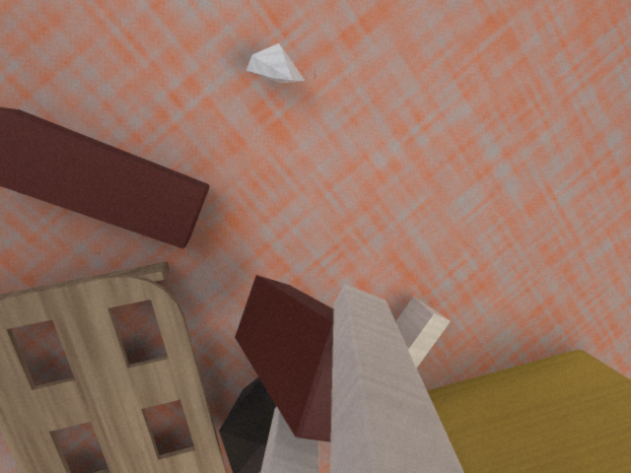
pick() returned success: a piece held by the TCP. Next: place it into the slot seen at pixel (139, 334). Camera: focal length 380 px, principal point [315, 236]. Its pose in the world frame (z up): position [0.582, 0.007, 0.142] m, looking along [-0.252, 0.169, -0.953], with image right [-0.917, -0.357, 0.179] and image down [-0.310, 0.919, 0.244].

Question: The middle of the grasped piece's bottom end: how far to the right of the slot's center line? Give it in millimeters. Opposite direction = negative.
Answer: +38
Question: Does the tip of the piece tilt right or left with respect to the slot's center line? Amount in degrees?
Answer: left, 8.8°
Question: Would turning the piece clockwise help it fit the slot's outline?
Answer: No.
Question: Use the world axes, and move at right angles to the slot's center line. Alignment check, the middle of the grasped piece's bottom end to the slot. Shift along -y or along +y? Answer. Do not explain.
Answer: +y
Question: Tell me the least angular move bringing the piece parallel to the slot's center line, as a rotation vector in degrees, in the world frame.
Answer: [-14, 8, 0]
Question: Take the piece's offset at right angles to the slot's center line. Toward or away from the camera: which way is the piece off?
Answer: Toward the camera
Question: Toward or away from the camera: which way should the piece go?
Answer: Away from the camera
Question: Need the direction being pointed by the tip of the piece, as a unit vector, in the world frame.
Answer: [0.13, 0.24, -0.96]
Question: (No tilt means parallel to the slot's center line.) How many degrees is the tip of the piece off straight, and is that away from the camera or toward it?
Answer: 13.3°, away from the camera
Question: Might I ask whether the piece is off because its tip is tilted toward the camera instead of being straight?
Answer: No
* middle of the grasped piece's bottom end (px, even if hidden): [262, 309]
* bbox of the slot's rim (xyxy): [107, 299, 168, 368]
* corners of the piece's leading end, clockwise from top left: [256, 276], [286, 285], [267, 342], [236, 335]
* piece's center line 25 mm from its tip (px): [284, 330]
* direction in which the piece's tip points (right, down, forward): [-0.38, -0.05, 0.92]
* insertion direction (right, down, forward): [-0.18, -0.24, 0.95]
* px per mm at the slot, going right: 3.1
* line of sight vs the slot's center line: 30.7°
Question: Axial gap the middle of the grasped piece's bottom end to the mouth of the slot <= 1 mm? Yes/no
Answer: no
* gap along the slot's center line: 6 mm
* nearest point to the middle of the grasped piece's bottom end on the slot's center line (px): [134, 343]
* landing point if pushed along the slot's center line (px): [261, 302]
